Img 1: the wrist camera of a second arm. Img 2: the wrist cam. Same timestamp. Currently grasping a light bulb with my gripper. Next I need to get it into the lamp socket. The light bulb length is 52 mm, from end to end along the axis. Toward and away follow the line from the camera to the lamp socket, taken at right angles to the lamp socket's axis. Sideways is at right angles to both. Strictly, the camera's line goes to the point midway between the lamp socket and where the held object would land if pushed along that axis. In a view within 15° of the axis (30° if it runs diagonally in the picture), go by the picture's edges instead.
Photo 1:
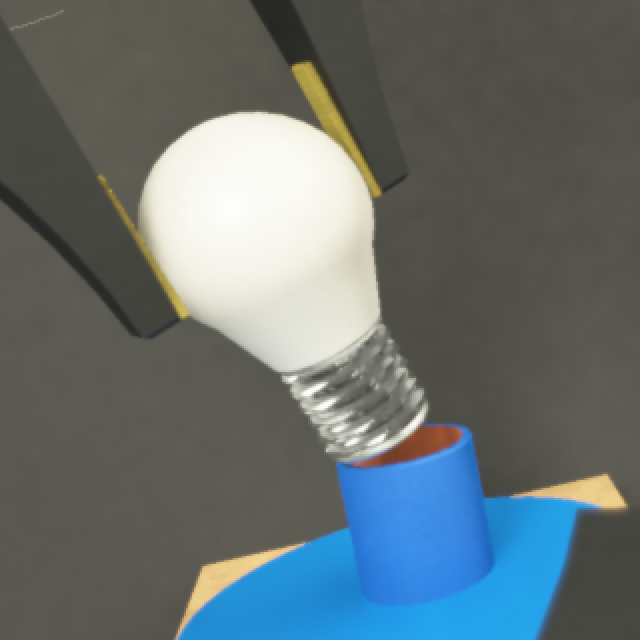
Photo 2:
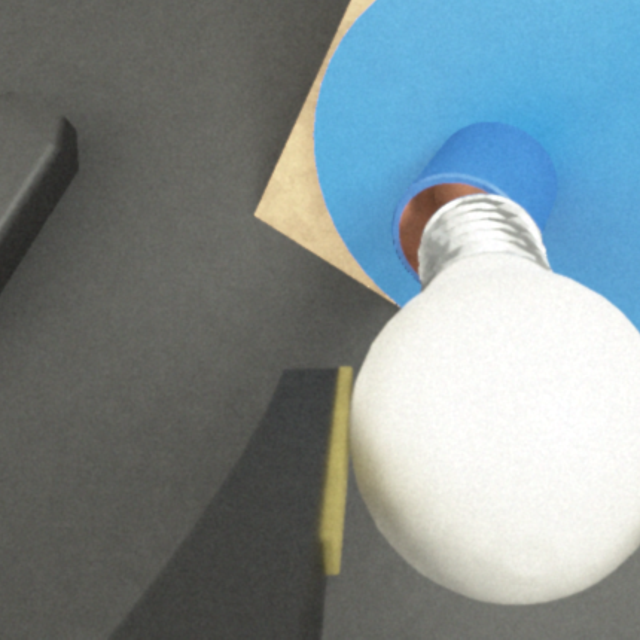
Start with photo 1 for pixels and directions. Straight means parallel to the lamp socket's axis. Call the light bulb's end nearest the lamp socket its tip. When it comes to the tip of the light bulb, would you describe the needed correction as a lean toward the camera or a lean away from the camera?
Toward
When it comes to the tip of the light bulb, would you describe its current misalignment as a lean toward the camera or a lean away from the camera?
Away
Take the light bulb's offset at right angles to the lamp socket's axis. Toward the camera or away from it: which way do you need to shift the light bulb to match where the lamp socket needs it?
Away
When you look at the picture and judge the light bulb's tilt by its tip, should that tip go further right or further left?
The tip should go further left.
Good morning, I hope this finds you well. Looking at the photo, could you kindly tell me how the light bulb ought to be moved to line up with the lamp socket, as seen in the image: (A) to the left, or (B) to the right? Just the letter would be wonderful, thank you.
B
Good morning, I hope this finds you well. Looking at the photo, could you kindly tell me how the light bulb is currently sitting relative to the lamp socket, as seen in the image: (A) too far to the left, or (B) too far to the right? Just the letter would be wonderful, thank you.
A
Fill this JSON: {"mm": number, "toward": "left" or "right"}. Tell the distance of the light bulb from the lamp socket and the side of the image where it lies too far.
{"mm": 2.8, "toward": "left"}
